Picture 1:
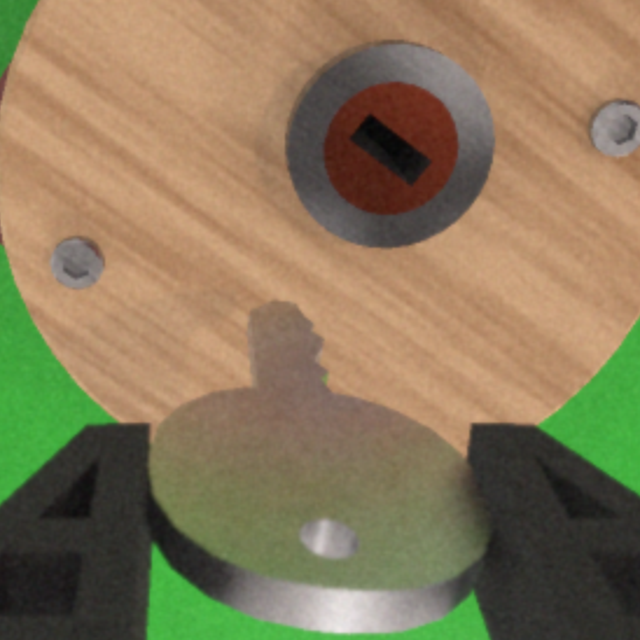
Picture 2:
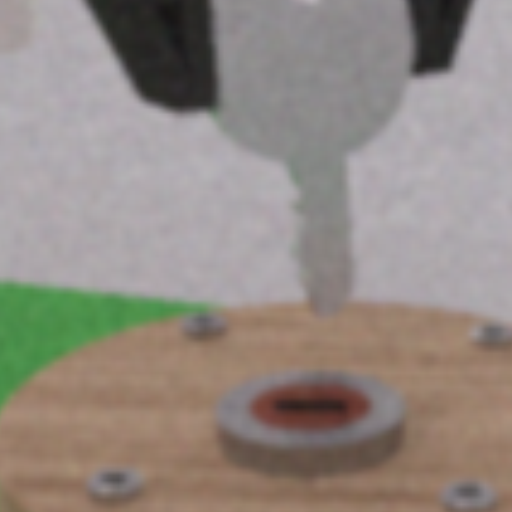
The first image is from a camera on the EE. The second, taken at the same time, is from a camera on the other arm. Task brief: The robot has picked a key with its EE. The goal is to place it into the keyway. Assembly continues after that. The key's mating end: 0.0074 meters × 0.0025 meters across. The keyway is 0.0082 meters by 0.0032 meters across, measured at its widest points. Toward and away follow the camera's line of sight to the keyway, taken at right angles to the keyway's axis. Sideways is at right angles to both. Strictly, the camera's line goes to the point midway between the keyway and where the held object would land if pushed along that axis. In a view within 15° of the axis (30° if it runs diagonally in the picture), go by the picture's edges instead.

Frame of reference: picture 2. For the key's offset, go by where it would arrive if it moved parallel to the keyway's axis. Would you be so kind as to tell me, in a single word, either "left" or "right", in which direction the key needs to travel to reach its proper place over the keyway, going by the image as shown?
left
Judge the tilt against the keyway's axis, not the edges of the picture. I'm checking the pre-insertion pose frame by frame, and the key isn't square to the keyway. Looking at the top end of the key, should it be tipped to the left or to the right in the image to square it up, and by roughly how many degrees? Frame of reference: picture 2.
To the right, about 3°
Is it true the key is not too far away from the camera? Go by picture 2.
No
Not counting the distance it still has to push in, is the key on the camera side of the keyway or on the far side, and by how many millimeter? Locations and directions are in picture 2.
On the far side, 19 mm.
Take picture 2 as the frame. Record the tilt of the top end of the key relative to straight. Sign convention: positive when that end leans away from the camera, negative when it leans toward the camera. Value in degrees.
3°
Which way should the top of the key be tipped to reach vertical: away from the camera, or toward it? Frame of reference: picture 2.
toward
